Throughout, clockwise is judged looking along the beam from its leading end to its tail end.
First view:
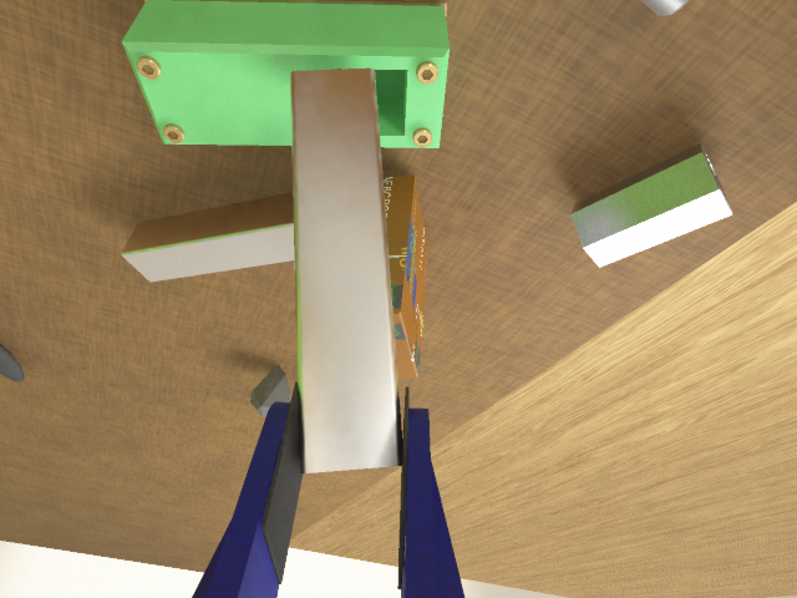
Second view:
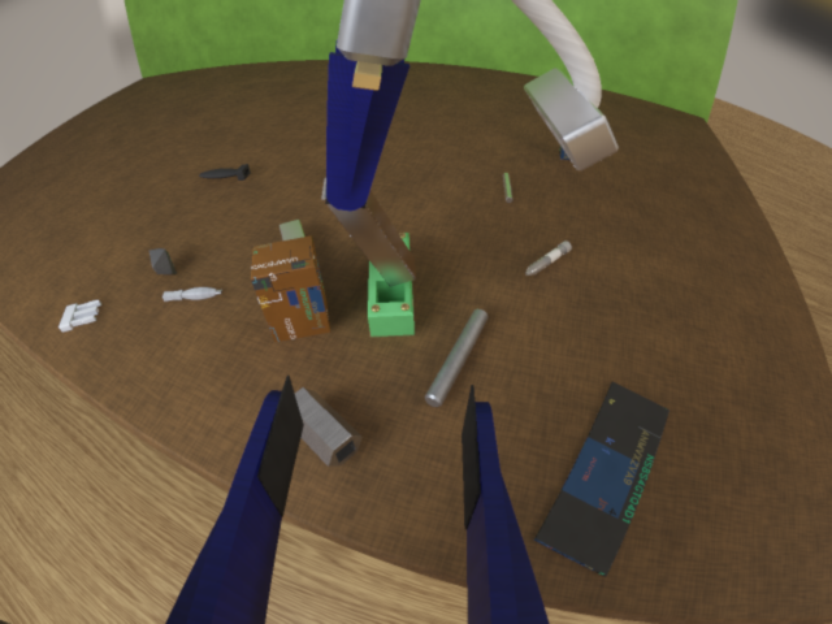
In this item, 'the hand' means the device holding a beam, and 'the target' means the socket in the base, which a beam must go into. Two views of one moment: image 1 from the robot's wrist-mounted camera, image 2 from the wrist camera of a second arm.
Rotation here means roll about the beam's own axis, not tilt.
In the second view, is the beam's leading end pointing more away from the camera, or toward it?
away
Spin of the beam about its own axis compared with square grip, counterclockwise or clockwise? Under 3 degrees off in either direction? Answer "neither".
neither
